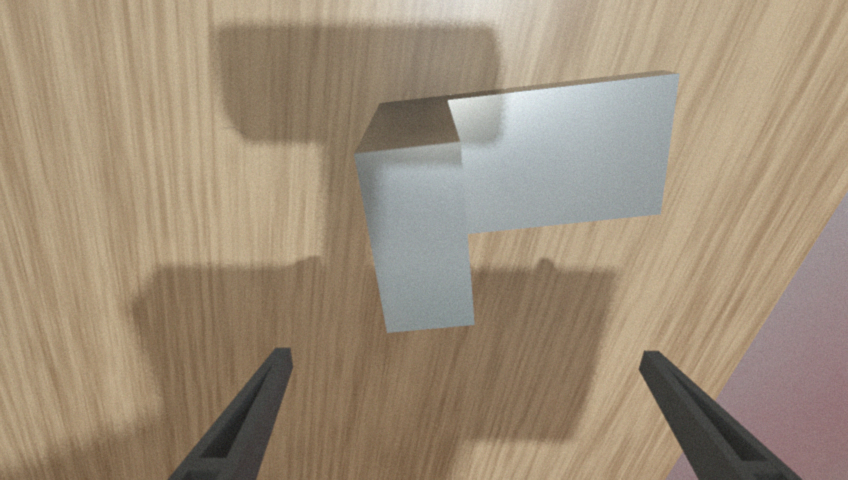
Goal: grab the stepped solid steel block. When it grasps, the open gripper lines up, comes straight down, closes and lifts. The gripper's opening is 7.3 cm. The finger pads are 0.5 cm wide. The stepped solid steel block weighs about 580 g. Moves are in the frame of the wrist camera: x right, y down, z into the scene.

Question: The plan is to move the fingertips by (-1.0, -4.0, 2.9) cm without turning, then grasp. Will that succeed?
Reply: Yes.

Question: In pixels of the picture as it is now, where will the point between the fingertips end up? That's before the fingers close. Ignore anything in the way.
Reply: (421, 185)

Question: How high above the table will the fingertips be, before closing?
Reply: 2.4 cm

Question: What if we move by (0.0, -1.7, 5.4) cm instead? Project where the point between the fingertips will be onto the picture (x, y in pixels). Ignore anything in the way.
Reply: (451, 263)

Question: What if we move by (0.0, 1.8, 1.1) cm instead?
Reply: (462, 424)
